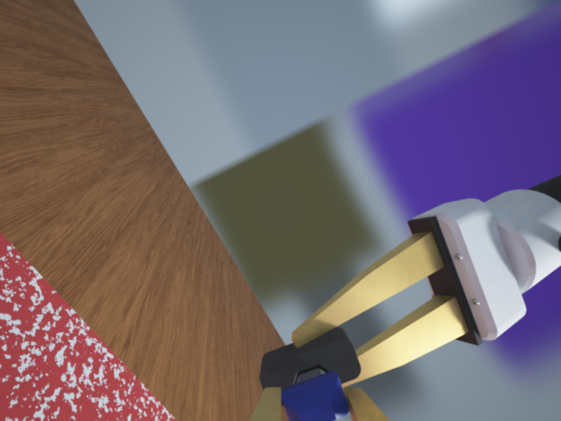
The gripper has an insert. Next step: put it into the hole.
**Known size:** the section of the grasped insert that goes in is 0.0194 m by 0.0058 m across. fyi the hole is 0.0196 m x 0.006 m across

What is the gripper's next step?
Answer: It's lined up and straight, so slide it straight in.
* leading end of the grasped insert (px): (310, 376)
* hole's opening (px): (309, 374)
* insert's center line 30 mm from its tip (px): (316, 410)
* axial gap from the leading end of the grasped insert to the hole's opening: 1.9 mm
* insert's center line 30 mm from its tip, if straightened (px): (316, 410)
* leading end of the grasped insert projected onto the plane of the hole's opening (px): (310, 374)
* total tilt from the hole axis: 0°
